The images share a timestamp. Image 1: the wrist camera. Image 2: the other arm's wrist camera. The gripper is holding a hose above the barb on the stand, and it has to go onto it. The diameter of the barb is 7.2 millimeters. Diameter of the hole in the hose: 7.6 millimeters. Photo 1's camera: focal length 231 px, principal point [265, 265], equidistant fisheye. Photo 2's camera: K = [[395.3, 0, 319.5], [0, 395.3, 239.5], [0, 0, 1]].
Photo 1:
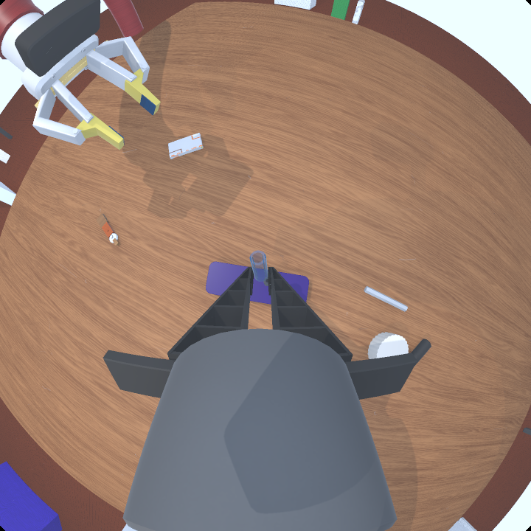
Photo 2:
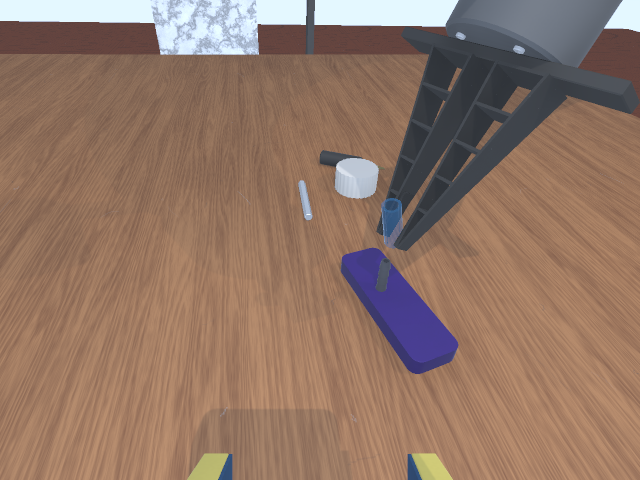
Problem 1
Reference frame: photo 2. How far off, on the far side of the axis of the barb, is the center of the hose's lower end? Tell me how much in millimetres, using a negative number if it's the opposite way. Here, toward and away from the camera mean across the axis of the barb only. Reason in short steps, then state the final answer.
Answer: Bottom at [393, 241], barb at [386, 260]
Gap along the axis ≈ 20.4 mm
Pushed straight on, it lands at [388, 267]
Its miss has a component of 5.5 px towards the camera
Scale that way ≈ 1.03 px/mm
Offset = 5.5 / 1.03 = 5.3 mm
So: -5.3
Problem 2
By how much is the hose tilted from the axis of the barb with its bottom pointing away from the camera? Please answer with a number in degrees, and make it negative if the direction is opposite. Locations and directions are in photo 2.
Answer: 15
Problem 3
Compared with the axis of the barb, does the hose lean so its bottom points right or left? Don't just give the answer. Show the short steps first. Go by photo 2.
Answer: Bottom at [393, 241]
30 mm back along its center line: [391, 206]
If it were straight, that would be at [401, 198]
The difference has a component of 8.6 px left
At about 1.87 px/mm, that's 8.6 / 1.87 = 4.6 mm
Its back end leans asin(4.6 / 30) = 9° that way, so its bottom points right
So: Right
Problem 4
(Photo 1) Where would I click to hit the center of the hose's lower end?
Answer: [261, 275]
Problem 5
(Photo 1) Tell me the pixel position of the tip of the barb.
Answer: [267, 280]
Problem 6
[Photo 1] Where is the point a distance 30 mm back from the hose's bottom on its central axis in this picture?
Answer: [257, 258]
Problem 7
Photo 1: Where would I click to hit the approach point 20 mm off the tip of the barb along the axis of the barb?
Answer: [268, 278]
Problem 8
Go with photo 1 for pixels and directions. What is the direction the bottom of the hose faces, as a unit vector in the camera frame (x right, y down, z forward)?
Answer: [0.06, 0.42, 0.91]
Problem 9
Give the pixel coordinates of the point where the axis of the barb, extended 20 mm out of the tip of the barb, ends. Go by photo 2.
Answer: [390, 236]
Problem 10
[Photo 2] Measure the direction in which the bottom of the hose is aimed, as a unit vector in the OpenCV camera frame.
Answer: [0.17, 0.63, 0.76]
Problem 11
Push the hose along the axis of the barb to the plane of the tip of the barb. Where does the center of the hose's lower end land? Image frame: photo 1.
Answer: [261, 277]
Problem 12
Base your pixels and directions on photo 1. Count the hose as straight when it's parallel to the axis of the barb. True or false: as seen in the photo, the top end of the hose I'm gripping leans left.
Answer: True
